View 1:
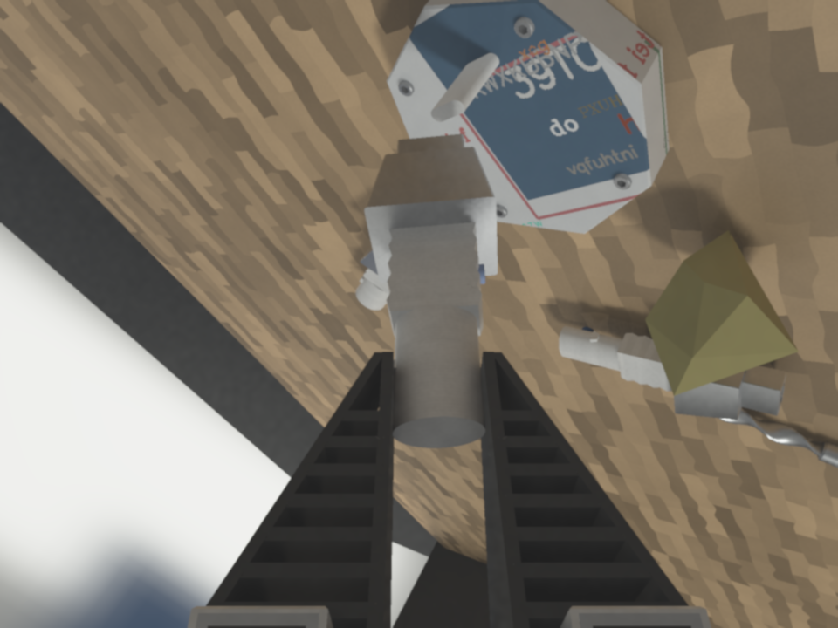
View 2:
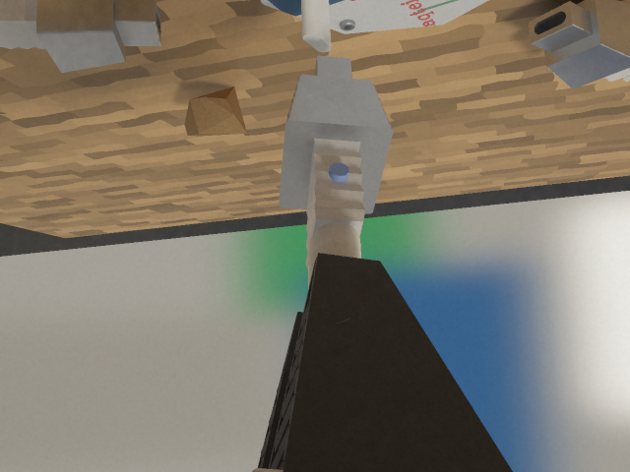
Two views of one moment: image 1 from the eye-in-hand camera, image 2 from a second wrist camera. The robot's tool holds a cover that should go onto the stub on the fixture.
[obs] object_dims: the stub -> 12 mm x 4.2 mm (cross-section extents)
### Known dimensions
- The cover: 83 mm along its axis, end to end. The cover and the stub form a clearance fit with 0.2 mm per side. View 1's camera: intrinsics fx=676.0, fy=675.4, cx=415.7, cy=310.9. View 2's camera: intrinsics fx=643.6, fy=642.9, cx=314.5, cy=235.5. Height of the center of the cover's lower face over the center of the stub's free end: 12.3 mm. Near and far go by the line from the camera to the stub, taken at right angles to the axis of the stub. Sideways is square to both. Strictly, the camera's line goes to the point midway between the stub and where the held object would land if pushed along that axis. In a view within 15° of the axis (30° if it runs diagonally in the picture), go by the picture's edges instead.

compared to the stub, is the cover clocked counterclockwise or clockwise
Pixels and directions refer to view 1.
clockwise

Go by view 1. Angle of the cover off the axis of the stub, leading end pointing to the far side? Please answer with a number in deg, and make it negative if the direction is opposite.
+22

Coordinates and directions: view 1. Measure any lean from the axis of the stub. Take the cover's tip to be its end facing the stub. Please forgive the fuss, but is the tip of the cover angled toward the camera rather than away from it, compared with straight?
No

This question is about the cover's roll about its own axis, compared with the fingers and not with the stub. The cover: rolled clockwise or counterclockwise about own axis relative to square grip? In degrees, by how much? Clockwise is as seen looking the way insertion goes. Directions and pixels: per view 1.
6° counterclockwise

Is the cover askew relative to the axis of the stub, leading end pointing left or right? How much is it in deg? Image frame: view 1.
21° left

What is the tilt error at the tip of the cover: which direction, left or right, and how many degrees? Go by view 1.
Left, 21°

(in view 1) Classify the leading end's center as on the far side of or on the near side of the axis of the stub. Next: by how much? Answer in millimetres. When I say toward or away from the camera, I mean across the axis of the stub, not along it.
2 mm to the far side

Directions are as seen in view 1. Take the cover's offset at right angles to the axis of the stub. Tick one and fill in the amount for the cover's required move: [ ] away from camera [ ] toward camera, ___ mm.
Toward camera, 2 mm
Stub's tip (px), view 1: [447, 111]
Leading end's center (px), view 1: [431, 150]
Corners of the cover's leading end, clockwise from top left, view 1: [397, 139], [463, 133], [465, 162], [401, 167]
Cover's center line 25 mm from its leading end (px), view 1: [433, 215]
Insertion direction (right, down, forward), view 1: [0.48, -0.75, 0.45]
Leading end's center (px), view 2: [330, 82]
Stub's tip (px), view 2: [317, 43]
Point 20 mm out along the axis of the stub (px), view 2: [320, 111]
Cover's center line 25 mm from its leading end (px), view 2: [331, 144]
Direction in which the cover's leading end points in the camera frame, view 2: [0.00, -0.76, 0.65]
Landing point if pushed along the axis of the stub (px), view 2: [328, 40]
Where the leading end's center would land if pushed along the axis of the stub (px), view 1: [453, 121]
